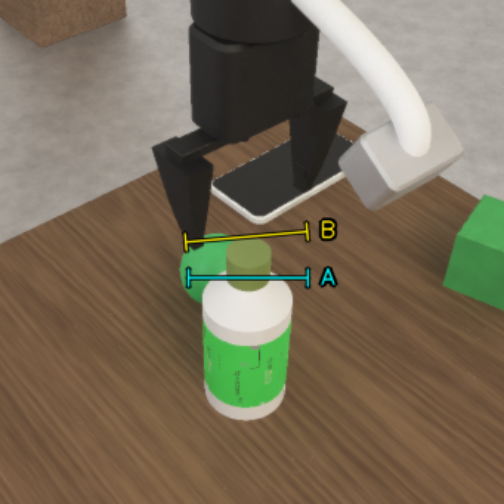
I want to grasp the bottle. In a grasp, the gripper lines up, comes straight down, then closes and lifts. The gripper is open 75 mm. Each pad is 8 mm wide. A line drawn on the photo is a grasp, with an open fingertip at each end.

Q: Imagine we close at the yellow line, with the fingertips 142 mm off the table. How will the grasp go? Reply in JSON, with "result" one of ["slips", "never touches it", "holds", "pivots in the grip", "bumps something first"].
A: {"result": "never touches it"}
